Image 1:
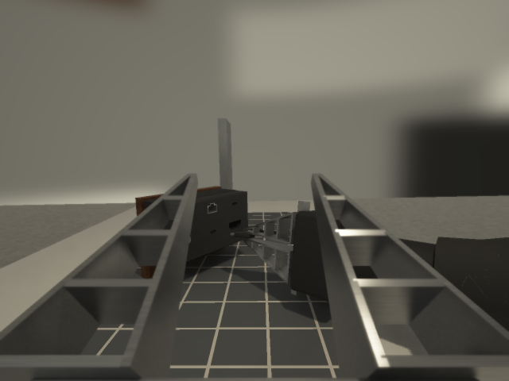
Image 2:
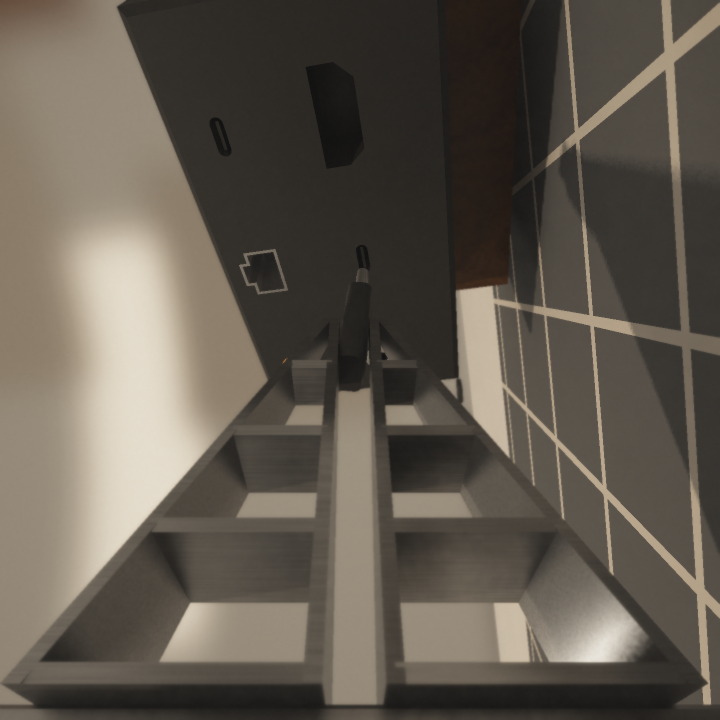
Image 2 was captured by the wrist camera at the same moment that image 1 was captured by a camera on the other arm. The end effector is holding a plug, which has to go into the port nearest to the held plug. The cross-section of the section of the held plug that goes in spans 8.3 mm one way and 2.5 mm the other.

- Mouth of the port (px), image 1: (213, 231)
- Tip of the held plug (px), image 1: (232, 233)
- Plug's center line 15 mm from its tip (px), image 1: (242, 234)
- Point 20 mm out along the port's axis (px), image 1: (225, 234)
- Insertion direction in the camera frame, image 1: [-0.79, -0.07, 0.61]
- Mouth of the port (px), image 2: (363, 259)
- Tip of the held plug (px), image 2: (362, 282)
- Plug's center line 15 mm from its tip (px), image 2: (356, 326)
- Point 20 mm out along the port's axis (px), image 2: (364, 305)
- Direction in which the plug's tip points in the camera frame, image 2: [0.10, -0.70, 0.70]
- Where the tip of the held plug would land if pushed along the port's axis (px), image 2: (361, 230)
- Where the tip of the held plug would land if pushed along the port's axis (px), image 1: (218, 230)
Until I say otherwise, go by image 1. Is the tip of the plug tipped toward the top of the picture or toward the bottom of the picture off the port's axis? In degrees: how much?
5° down
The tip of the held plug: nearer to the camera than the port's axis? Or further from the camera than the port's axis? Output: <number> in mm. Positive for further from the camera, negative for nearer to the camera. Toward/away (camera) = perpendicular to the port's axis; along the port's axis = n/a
8.5
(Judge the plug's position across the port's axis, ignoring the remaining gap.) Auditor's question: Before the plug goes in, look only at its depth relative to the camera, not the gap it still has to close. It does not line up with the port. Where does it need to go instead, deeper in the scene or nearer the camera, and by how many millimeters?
Nearer the camera, 8.5 mm
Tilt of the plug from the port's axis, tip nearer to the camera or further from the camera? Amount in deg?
3° further
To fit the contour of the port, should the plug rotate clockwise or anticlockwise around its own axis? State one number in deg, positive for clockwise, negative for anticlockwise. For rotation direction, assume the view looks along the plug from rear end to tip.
-9
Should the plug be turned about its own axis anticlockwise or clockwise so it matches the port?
Anticlockwise
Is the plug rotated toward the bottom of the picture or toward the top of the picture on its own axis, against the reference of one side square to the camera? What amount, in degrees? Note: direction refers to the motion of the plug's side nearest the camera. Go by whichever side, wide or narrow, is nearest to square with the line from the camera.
Unclear from this view: somewhere between 11° up and 35° down. A closer look or another angle would help.
